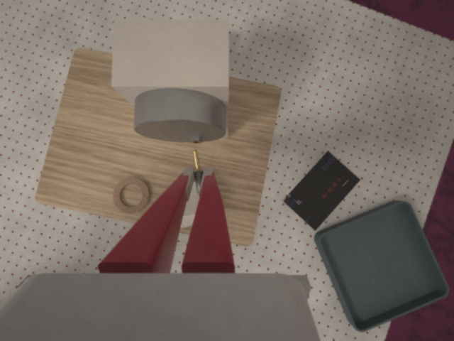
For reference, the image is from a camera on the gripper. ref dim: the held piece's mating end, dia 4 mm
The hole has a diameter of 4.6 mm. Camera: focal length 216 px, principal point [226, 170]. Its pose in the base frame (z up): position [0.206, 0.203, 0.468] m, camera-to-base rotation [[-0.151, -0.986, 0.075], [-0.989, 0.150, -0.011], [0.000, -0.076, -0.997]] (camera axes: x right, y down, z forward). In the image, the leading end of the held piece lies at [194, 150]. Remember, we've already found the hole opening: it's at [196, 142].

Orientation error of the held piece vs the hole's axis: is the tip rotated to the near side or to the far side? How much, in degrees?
Can't tell exactly from this view: somewhere between 23° to the near side and 11° to the far side. I'd look again from closer, or from another side.

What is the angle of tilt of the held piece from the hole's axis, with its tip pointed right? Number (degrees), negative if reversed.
-10

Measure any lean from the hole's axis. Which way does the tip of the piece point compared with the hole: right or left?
Left

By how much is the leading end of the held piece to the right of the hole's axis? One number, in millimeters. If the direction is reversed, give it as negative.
-1.2

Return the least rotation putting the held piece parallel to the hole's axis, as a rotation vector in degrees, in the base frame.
[2, 16, -8]

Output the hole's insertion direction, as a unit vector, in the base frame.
[0.99, -0.15, 0.00]

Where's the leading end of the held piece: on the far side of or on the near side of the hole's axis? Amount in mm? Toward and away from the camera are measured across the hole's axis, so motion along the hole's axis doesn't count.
Can't tell exactly from this view: probably between 5.0 mm to the near side and 13.0 mm to the far side. I'd look again from closer, or from another side.

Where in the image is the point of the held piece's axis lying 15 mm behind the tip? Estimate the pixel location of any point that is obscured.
[197, 167]

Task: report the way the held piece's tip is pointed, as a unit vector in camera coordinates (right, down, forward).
[-0.13, -0.97, -0.20]

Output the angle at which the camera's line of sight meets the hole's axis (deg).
78°

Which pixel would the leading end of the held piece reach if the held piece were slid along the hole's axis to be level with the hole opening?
[195, 142]

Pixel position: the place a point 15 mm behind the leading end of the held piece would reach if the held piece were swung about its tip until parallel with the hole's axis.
[194, 168]

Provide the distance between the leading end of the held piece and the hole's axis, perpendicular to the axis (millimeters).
1.2 mm
